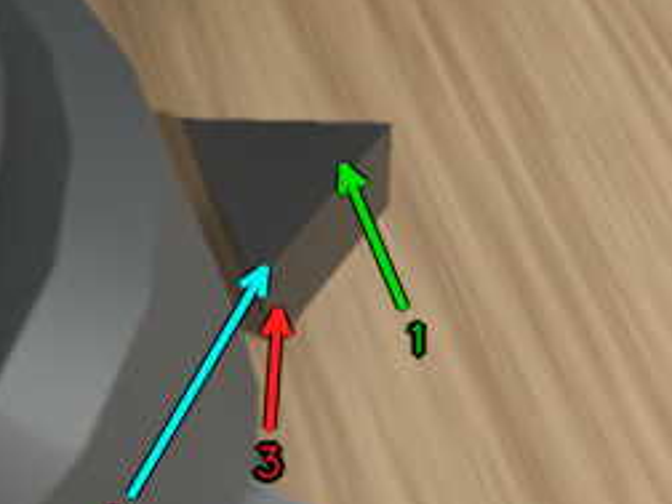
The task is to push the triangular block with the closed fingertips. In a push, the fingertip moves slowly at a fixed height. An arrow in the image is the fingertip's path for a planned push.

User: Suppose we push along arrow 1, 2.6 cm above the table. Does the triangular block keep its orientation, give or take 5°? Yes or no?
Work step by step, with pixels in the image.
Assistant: The push goes from (402, 305) to (344, 167).
In the image, it goes mostly up.
The center of mass is at (285, 213). Projected to the push's height, it's at (281, 196).
The push's line passes right of the center of mass.
Pushing up, right of the center of mass, turns it counterclockwise.
Answer: No
